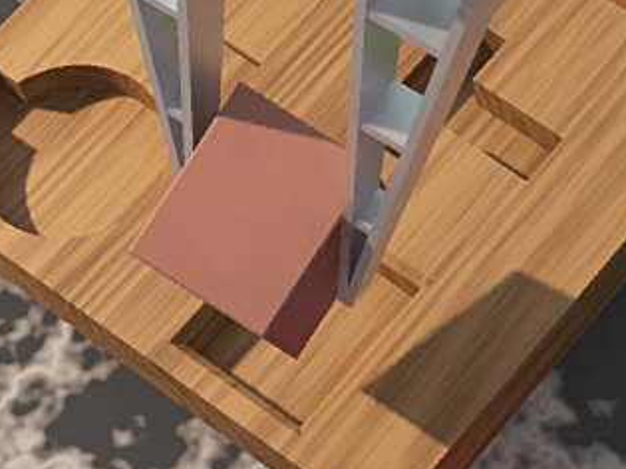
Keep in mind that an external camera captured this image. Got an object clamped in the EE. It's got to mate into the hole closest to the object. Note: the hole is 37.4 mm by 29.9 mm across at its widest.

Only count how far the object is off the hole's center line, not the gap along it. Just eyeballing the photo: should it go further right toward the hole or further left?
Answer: It should go further left.

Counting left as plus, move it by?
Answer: 1 mm

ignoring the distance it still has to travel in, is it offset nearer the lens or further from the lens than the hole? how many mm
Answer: nearer the lens, 1 mm

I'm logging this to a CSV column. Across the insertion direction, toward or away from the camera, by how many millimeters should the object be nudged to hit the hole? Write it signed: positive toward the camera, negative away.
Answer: -1

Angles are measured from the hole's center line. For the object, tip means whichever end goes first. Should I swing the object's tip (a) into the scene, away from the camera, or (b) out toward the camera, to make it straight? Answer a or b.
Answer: b

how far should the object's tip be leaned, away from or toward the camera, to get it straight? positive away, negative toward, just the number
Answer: -20°

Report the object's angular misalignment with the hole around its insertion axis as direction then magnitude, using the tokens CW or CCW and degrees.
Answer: CCW 5

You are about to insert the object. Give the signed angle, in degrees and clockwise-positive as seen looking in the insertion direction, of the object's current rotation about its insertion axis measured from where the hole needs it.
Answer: -5°

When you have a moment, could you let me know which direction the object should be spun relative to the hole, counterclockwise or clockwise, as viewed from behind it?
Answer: Clockwise
